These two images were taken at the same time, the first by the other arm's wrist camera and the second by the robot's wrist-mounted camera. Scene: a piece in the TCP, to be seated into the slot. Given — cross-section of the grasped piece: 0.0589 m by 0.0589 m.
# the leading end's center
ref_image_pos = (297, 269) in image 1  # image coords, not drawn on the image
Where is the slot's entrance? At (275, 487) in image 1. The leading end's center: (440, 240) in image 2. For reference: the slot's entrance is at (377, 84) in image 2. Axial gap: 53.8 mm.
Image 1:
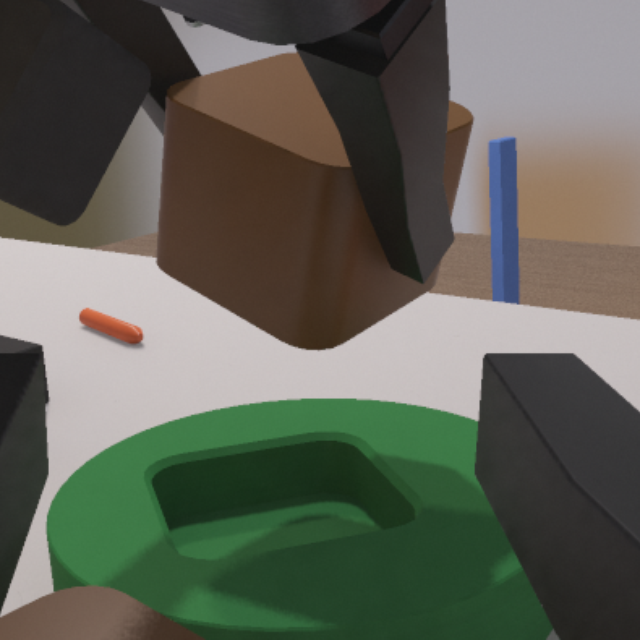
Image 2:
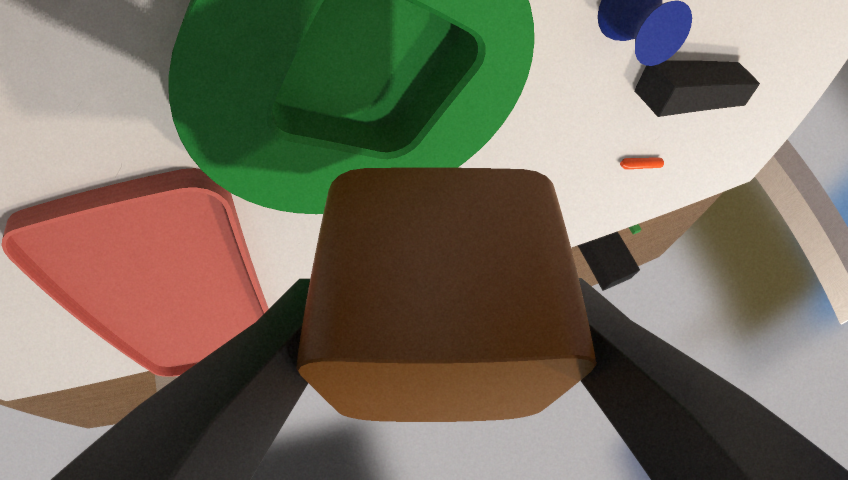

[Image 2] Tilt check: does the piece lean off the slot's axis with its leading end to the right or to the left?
Right
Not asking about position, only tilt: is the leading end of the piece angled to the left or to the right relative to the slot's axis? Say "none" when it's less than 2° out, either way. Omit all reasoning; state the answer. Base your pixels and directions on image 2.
Right
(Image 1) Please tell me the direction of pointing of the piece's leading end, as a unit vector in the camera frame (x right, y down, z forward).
[-0.09, 0.86, 0.50]
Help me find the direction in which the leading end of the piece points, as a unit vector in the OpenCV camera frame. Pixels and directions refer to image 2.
[0.00, -0.81, 0.59]
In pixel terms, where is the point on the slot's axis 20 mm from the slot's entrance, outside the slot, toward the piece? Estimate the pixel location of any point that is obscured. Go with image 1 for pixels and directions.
(269, 414)
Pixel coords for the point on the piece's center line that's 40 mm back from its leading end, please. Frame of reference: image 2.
(443, 374)
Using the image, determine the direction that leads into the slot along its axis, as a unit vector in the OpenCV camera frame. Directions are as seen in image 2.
[-0.33, -0.82, 0.46]
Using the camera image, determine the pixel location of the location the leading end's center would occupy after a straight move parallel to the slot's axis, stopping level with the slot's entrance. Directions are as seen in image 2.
(389, 121)
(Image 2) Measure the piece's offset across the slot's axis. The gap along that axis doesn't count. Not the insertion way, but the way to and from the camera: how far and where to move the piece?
19 mm closer to the camera
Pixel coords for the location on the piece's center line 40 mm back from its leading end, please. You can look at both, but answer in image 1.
(317, 128)
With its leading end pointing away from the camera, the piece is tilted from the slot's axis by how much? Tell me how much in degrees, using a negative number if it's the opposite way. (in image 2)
11.8
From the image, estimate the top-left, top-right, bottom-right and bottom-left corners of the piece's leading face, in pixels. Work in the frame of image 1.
(138, 259), (283, 198), (451, 278), (315, 362)
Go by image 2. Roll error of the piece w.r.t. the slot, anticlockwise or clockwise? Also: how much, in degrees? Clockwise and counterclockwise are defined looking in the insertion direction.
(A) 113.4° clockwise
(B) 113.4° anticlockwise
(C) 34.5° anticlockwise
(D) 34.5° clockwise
C
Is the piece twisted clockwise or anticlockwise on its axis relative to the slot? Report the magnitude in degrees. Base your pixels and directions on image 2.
Anticlockwise, 34.5°
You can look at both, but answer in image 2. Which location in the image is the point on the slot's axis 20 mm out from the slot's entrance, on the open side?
(394, 120)
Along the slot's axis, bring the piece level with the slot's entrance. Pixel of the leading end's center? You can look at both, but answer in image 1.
(309, 459)
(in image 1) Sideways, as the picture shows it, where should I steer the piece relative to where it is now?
Further left
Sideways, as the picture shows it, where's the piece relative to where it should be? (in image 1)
Too far right
